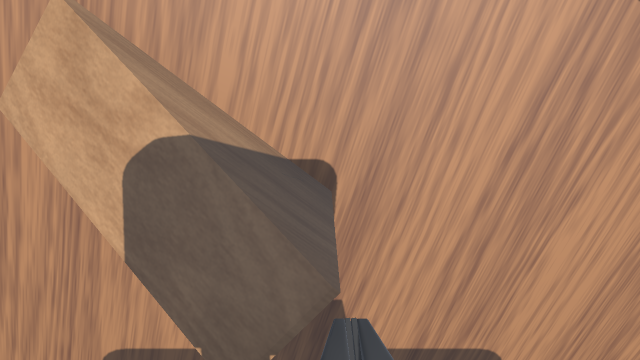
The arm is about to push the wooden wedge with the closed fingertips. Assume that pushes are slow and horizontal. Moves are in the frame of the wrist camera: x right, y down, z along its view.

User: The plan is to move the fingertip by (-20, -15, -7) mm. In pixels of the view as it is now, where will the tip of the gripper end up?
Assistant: (273, 275)

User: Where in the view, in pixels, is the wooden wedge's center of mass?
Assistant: (199, 198)

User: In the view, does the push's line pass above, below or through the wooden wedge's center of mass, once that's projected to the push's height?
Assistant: Through it

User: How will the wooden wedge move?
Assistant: It slides along with almost no turn.
